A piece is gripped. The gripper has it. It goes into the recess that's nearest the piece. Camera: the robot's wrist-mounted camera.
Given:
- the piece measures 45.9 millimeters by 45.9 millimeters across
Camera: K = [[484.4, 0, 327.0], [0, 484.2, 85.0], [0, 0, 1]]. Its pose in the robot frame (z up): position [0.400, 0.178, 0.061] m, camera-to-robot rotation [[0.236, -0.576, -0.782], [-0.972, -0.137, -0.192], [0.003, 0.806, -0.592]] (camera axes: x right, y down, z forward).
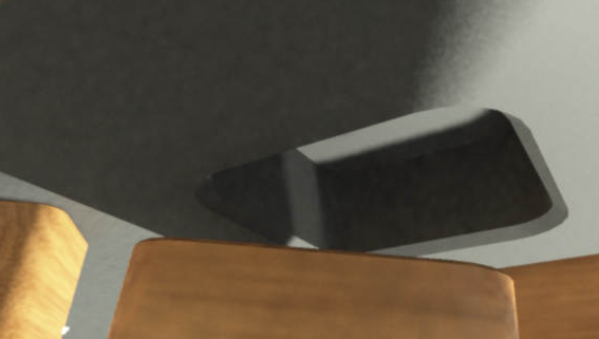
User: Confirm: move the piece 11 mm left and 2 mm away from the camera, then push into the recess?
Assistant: Not yet. That move goes the wrong way. Swing the piece's back end 5° right and 4° towards the camera, pivoting on its leading end. Turn it 29° counterclockwise, as seen from its back end. Move the piece 11 mm right and 2 mm away from the camera. Then push it straight in.
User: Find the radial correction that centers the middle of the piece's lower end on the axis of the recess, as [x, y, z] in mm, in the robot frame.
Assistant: [1.6, -10.9, 0.0]
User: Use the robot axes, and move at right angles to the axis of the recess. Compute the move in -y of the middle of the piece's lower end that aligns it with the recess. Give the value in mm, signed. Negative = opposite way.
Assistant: 11
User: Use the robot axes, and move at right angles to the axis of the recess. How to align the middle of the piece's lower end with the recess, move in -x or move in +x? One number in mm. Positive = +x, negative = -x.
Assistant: 2
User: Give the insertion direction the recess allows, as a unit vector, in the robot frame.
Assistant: [0.00, 0.00, -1.00]
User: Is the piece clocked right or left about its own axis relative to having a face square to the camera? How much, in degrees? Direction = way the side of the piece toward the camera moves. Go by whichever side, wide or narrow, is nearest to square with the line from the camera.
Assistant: 3° left
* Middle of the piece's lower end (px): (323, 285)
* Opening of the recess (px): (389, 210)
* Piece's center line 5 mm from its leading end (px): (319, 322)
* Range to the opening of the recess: 8.3 cm
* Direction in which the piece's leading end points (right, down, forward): [0.09, -0.85, 0.53]
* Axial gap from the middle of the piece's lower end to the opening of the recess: 12 mm
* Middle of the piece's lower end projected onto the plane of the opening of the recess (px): (323, 208)
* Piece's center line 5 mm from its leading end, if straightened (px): (323, 322)
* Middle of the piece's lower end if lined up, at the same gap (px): (396, 286)
